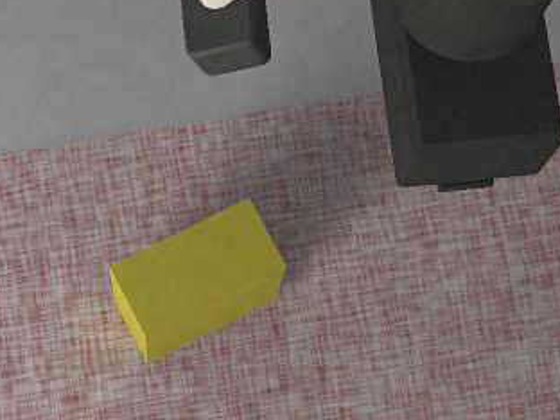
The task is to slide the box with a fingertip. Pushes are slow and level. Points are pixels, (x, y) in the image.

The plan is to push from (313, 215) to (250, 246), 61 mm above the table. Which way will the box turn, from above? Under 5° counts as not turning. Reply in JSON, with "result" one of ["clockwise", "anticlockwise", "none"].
{"result": "none"}
